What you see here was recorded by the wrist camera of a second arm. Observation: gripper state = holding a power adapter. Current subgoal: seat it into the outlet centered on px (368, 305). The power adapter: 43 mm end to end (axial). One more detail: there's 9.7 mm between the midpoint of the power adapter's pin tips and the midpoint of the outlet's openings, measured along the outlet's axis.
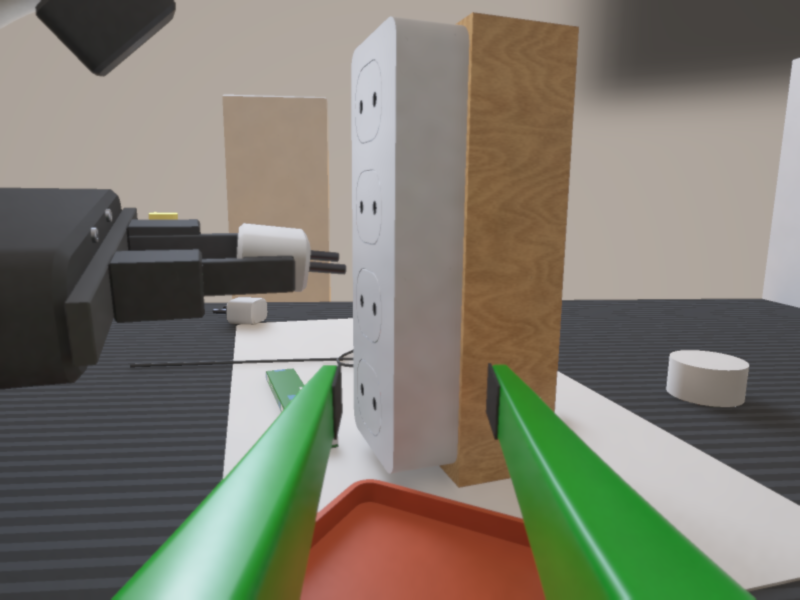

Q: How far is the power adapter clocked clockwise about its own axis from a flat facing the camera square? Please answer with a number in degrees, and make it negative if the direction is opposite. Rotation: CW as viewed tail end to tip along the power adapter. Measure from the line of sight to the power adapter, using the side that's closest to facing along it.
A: +15
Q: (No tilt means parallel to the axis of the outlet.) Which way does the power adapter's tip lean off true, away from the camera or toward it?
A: Toward
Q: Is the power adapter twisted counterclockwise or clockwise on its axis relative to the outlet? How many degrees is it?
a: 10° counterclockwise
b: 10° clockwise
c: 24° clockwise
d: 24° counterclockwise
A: b
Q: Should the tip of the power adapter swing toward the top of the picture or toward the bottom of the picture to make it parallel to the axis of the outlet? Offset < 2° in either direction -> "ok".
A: up
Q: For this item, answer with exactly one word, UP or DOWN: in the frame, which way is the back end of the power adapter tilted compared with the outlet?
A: UP
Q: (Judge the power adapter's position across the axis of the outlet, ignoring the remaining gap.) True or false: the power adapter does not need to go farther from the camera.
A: True
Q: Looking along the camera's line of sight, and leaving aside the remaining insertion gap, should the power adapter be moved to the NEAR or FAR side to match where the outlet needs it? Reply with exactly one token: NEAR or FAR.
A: NEAR
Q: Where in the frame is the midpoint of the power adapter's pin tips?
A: (342, 263)
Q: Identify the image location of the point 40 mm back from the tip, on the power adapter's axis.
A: (244, 255)
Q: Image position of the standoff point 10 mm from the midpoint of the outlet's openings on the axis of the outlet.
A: (345, 306)
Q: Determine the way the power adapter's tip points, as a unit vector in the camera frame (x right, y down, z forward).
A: [0.96, 0.06, 0.29]
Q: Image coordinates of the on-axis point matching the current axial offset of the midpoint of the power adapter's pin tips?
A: (346, 306)
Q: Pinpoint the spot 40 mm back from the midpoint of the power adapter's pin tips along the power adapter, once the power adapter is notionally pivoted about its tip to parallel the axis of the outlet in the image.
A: (244, 266)
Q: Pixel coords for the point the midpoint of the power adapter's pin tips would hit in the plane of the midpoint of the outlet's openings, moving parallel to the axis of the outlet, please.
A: (364, 262)
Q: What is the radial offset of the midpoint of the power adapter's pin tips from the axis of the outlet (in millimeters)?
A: 19 mm
